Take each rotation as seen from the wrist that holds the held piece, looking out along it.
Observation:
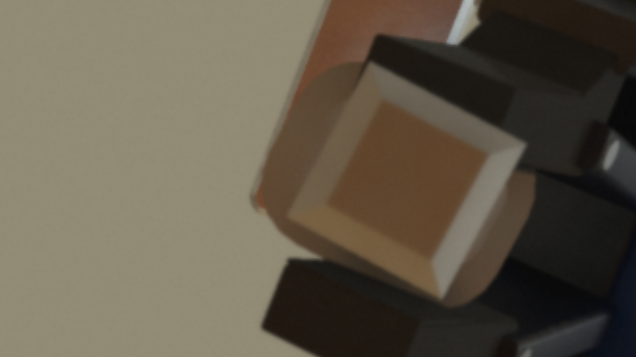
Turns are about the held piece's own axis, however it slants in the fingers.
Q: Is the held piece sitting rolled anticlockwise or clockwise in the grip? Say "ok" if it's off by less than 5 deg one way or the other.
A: anticlockwise
